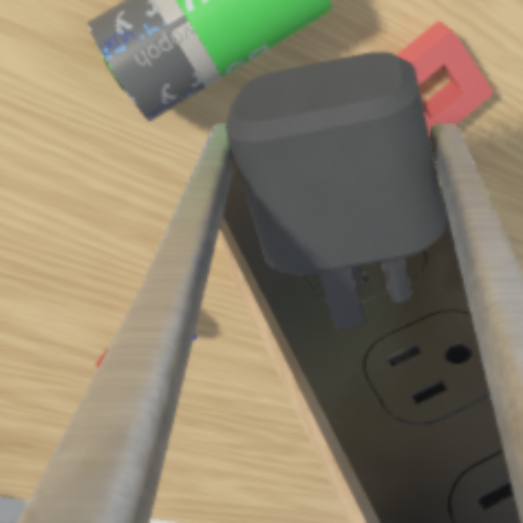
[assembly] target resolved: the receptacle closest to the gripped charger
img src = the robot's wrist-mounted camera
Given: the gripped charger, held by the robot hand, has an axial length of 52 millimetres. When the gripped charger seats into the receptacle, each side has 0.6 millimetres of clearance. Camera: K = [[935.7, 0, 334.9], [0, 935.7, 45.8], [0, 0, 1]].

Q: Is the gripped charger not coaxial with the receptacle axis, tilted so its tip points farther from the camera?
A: No

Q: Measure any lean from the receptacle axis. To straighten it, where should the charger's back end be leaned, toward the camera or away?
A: It should be leaned toward the camera.

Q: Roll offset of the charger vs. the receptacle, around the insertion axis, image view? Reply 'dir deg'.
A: cw 22

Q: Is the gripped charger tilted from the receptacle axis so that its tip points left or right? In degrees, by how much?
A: 1° right

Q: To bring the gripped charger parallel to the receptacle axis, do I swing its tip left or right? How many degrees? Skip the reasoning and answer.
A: 1° left

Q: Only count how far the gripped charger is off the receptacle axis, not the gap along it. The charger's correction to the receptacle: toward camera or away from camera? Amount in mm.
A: Away from camera, 8 mm.

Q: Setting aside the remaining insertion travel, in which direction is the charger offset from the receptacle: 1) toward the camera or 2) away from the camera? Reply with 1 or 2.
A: 1
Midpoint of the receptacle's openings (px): [435, 363]
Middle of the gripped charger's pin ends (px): [374, 301]
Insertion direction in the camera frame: [0.19, 0.86, 0.47]

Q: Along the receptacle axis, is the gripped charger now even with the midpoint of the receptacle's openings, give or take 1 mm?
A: No
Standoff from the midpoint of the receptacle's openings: 30 mm
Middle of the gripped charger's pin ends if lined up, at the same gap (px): [416, 266]
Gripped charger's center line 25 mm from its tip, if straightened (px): [352, 208]
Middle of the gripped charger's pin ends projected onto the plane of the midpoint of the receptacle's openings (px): [397, 399]
